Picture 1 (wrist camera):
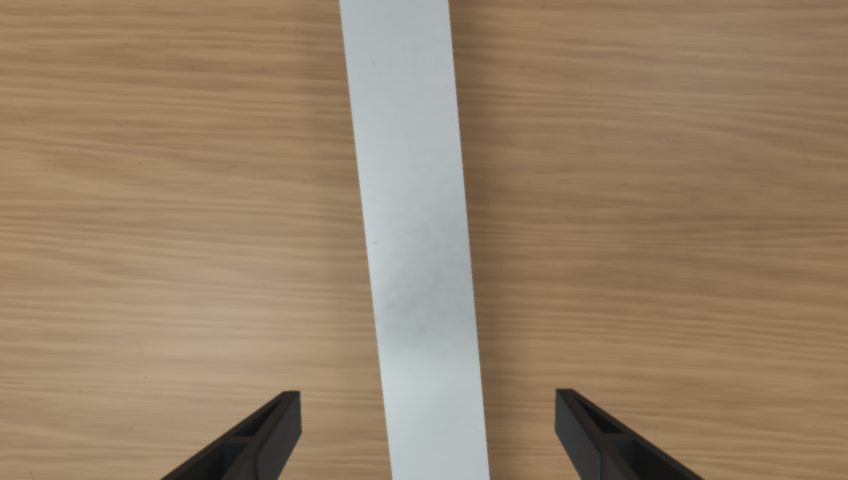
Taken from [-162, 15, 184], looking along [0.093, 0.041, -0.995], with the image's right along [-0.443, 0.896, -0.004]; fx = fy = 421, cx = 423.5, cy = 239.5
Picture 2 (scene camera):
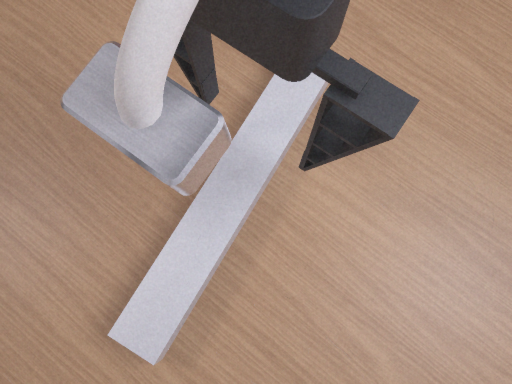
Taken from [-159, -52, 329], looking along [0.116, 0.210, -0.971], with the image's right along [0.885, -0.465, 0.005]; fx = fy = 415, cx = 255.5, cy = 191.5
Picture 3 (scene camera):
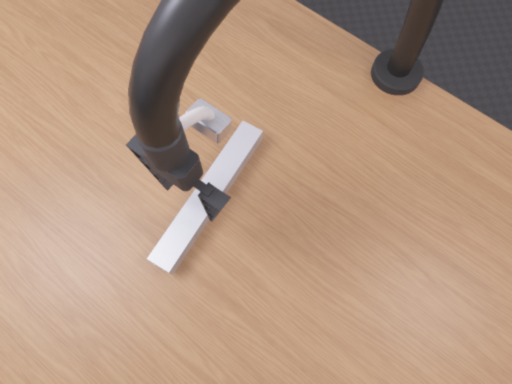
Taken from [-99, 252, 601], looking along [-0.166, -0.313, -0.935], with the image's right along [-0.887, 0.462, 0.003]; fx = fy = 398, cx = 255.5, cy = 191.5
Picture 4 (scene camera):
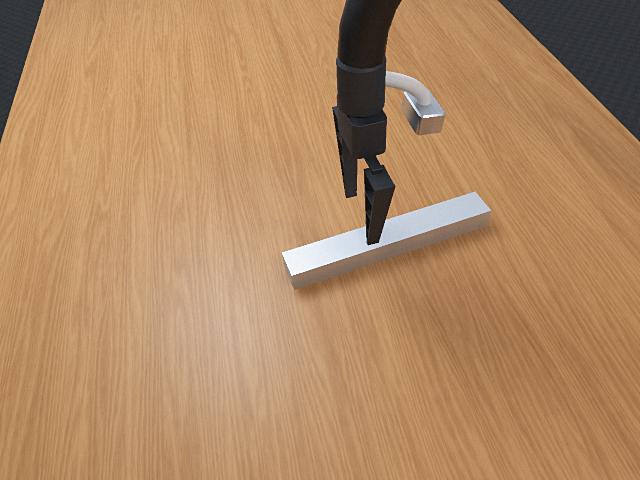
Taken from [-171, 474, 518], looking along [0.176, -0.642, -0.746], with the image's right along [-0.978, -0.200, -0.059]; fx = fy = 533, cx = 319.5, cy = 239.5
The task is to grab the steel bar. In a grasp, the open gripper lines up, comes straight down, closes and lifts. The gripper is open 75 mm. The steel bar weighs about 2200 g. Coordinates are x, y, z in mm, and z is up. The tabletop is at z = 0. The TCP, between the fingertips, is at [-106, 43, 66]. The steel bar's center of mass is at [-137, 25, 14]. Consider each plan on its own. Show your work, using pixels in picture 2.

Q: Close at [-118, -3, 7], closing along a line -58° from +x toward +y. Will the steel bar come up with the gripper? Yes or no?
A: Open fingertips: [230, 189] and [312, 237]
Their height above the table: 7 mm
Way in: a finger hits the steel bar at [232, 175].
Answer: No

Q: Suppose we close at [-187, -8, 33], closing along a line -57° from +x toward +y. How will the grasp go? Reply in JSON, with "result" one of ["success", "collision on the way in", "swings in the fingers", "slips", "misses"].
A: Open fingertips: [144, 231] and [235, 284]
Their height above the table: 33 mm
Way in: clear.
Between the pads: nothing. They close 5 mm short of it.
Answer: {"result": "misses"}
